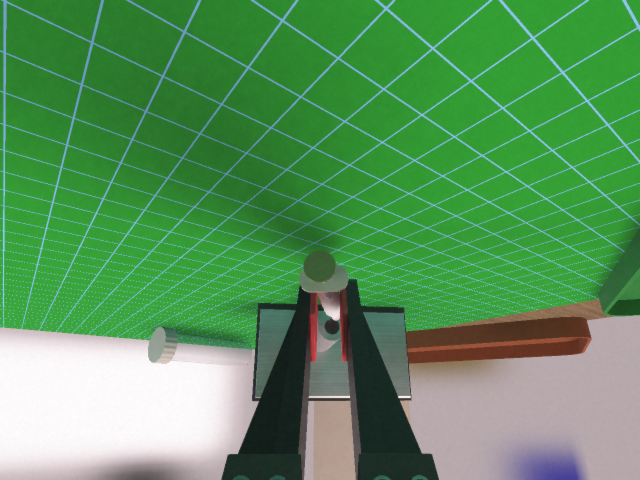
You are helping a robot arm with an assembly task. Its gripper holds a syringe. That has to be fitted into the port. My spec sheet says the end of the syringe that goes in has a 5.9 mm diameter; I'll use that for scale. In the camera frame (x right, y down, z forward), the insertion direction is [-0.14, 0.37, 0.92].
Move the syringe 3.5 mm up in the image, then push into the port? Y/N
No. That move goes the wrong way. Tilt the syringe's rear end 13° right, pivoting on its leading end. Shift the syringe 3.5 mm down in the image. Then guide it straight in.
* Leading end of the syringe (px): (336, 316)
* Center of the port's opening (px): (332, 326)
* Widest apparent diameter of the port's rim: 16 px
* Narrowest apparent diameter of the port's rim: 15 px
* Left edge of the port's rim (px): (324, 326)
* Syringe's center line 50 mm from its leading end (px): (328, 294)
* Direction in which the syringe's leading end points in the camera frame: [0.09, 0.36, 0.93]

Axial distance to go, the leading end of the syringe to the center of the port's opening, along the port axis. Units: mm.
Can't tell exactly when looking along the axis: roughly 0 to 16 mm. A side view would help.
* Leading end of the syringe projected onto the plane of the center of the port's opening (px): (332, 320)
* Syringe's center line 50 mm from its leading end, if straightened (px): (354, 293)
